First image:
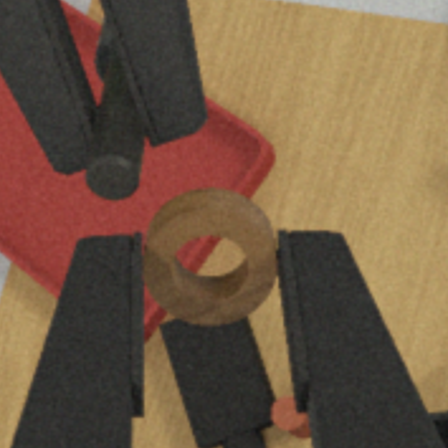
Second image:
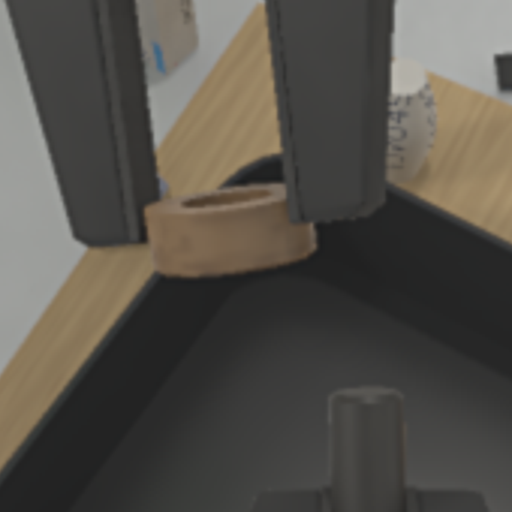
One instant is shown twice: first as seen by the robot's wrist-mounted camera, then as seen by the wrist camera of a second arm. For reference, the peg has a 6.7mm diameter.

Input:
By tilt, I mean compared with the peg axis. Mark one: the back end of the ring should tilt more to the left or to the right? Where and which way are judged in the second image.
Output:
right
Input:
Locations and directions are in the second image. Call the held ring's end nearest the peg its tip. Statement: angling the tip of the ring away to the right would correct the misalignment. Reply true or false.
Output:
false
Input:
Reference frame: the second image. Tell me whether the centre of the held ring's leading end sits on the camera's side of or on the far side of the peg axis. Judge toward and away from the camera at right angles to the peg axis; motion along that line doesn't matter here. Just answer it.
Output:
far side
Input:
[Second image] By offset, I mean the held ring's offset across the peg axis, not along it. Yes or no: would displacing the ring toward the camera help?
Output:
Yes
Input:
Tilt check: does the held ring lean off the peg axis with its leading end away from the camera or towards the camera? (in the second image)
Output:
away
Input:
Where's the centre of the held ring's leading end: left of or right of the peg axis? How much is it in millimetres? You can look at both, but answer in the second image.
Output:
11.3 mm left
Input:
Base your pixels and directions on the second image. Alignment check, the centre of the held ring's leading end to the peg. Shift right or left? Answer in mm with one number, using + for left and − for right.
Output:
-11.3
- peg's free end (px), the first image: [111, 181]
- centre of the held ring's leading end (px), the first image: [210, 244]
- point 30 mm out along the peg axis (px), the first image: [81, 353]
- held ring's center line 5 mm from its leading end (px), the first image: [209, 267]
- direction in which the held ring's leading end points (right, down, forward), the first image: [0.04, -0.54, 0.84]
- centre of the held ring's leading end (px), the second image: [235, 259]
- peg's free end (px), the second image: [365, 391]
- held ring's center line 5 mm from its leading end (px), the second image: [227, 202]
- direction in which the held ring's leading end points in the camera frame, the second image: [0.12, 0.93, 0.36]
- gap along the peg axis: 11.6 mm
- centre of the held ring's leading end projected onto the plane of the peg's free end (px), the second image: [240, 388]
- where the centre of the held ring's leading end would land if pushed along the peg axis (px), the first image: [214, 184]
